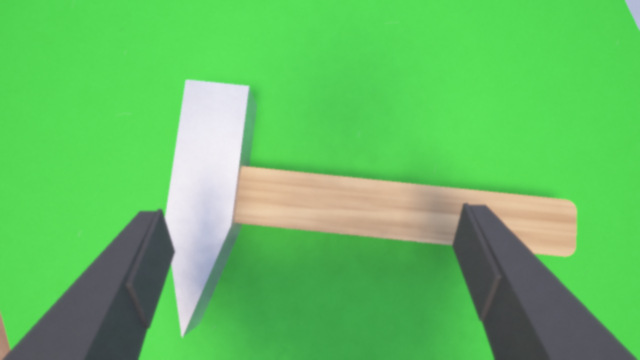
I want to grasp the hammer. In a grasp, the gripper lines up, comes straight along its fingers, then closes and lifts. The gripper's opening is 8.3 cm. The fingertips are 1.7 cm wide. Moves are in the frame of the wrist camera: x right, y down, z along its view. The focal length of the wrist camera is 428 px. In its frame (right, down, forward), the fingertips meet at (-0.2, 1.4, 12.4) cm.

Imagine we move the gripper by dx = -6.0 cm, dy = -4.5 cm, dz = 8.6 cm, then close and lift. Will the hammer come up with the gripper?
Yes.

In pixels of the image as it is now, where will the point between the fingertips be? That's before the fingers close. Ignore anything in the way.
(193, 116)

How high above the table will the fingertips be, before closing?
1.7 cm
